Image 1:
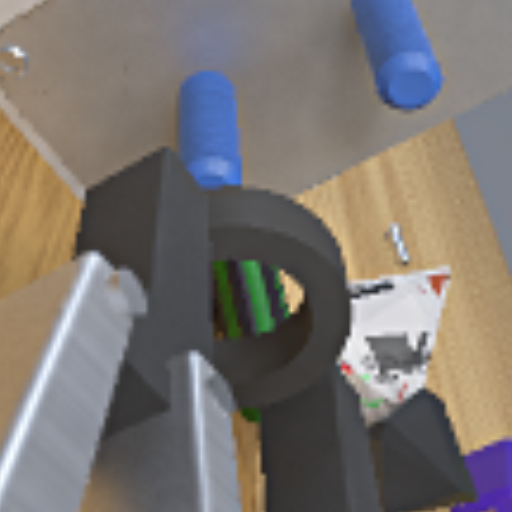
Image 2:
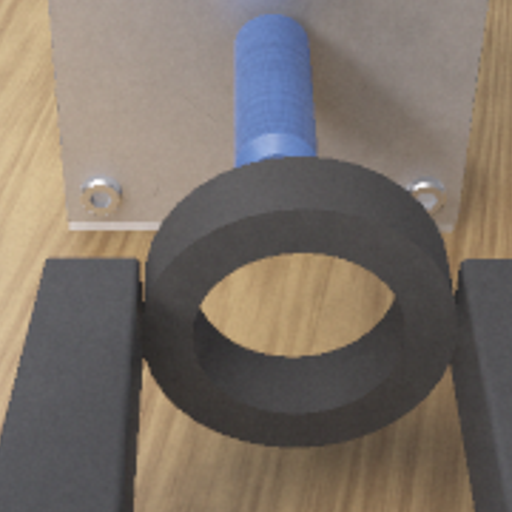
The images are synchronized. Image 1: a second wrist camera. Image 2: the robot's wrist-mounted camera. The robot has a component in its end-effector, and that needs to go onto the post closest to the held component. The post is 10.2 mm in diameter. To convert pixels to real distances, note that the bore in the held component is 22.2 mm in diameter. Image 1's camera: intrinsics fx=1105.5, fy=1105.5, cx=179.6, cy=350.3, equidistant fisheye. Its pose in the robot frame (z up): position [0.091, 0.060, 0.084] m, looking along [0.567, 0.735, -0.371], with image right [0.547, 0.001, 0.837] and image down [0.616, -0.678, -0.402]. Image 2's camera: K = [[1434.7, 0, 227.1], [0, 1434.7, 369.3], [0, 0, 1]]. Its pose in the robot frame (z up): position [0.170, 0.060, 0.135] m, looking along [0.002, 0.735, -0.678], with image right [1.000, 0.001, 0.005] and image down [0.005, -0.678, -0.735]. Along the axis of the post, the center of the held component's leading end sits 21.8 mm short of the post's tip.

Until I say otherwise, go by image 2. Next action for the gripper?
It's lined up and straight, so push it straight on.

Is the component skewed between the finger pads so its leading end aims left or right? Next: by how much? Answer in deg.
0°
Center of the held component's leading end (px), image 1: (229, 280)
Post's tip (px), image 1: (210, 191)
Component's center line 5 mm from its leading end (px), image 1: (230, 303)
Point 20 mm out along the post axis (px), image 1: (213, 271)
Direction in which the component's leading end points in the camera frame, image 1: [0.00, -0.68, 0.74]
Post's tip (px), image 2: (277, 177)
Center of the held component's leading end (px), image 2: (296, 281)
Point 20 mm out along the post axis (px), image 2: (281, 282)
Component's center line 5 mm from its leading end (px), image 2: (297, 310)
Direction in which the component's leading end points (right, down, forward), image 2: [0.00, -0.68, 0.73]
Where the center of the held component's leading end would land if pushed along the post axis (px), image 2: (290, 166)
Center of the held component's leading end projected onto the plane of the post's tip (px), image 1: (224, 193)
